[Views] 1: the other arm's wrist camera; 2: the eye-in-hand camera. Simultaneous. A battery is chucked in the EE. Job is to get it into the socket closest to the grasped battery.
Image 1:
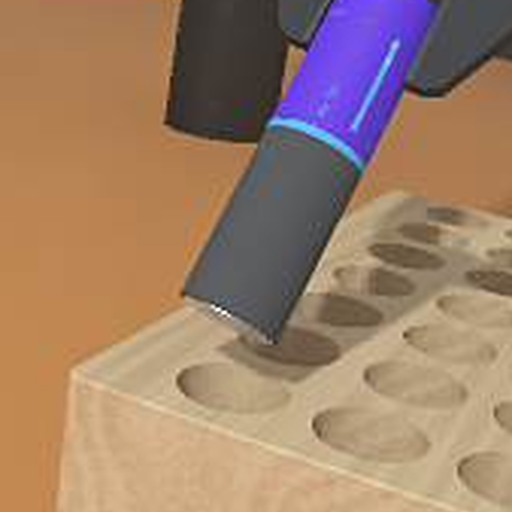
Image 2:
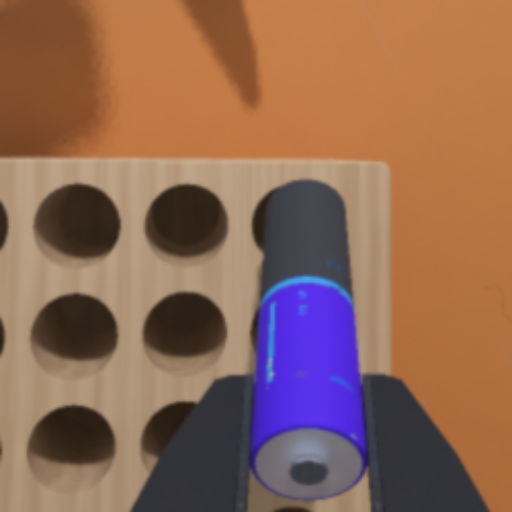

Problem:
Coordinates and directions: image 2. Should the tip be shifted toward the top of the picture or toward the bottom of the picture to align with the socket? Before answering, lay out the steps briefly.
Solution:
Tip at (305, 211), socket at (292, 225)
Gap along the axis ≈ 13.4 mm
Pushed straight in, it lands at (297, 206)
Its miss has a component of 18.3 px toward the top of the picture
Scale that way ≈ 4.09 px/mm
Offset = 18.3 / 4.09 = 4.5 mm
Answer: Down
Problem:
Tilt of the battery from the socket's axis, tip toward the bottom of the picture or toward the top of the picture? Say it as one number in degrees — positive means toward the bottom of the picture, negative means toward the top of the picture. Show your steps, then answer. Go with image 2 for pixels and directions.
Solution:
Tip at (305, 211)
50 mm back along its center line: (307, 387)
If it were straight, that would be at (353, 235)
The difference has a component of 161.3 px toward the bottom of the picture
At about 6.03 px/mm, that's 161.3 / 6.03 = 26.7 mm
Its tail end leans asin(26.7 / 50) = 32° that way, so its tip points toward the top of the picture
Answer: -32
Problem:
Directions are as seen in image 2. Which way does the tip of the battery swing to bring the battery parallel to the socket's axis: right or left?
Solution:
Left
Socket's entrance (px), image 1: (233, 387)
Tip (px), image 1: (226, 321)
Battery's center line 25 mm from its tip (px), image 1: (294, 190)
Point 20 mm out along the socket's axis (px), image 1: (250, 279)
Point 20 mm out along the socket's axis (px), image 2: (305, 233)
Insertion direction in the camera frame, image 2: [-0.13, 0.06, 0.99]
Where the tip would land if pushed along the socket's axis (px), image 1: (215, 393)
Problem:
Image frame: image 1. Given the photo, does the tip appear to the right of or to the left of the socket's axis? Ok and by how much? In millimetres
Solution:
2.8 mm left
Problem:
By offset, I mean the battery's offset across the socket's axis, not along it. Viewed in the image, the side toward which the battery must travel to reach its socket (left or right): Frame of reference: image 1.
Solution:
Right
